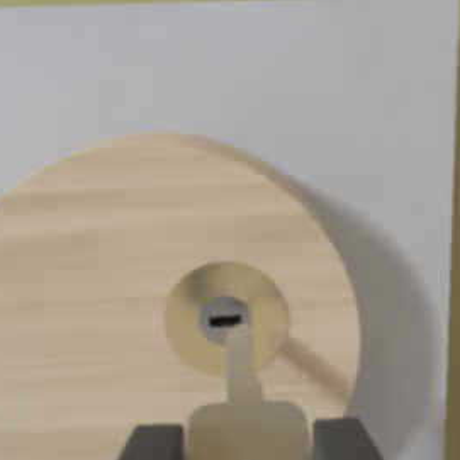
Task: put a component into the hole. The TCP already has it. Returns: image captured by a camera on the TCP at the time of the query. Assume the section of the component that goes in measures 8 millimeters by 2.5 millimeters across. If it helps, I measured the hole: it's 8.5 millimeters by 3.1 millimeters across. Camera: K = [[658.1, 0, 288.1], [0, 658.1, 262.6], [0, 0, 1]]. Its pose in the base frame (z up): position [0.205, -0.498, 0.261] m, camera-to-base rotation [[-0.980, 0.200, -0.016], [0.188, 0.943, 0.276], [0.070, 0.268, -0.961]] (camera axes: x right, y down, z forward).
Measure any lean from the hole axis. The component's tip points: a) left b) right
a

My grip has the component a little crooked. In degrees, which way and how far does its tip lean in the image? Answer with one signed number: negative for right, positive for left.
2°

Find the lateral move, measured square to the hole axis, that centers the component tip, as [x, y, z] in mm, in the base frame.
[4.7, 0.4, 0.0]

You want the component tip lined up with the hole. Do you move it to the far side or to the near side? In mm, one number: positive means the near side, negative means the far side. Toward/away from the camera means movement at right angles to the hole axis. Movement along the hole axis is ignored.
-1.5

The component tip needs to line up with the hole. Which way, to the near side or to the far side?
Far side

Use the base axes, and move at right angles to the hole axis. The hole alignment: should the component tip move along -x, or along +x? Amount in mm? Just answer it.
+x, 4.7 mm

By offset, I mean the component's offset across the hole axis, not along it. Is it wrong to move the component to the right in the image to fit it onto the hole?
Yes

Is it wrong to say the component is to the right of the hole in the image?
No

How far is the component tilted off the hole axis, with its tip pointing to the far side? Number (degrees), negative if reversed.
-12

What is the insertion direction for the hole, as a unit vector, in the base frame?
[0.00, 0.00, -1.00]

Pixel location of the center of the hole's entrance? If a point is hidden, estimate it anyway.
(225, 321)

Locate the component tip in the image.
(243, 328)

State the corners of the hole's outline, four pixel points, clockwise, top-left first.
(208, 316), (241, 314), (242, 325), (209, 327)

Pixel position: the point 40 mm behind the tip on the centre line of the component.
(248, 443)

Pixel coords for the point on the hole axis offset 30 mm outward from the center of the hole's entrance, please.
(222, 370)

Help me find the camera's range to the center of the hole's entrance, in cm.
17.1 cm

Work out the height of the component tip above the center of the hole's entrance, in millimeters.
8.9 mm

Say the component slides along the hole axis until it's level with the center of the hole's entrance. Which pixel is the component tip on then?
(243, 316)

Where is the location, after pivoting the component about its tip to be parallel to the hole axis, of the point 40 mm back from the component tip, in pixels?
(243, 406)

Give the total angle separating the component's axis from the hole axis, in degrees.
12°
